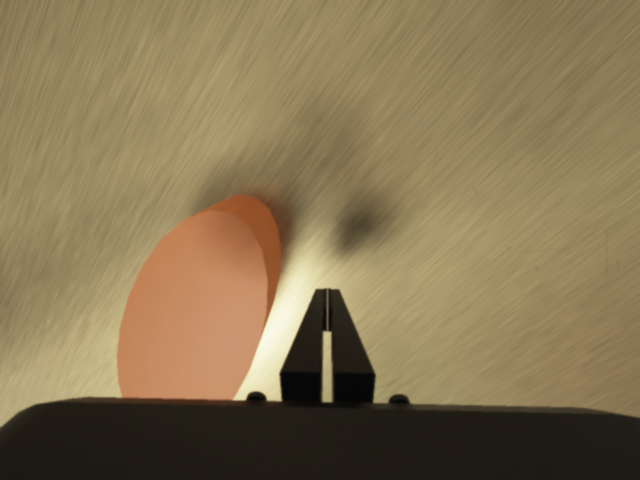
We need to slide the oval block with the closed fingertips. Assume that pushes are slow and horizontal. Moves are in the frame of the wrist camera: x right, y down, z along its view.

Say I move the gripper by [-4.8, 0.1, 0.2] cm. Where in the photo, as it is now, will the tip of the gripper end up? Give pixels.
[237, 299]

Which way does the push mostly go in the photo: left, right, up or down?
left

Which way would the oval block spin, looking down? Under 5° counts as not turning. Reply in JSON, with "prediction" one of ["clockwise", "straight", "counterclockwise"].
{"prediction": "counterclockwise"}

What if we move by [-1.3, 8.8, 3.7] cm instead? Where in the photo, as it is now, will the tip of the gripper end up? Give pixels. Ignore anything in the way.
[306, 415]

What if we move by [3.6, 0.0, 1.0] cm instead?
[390, 294]

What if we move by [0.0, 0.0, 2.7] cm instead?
[326, 288]

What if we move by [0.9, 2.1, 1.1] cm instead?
[342, 331]
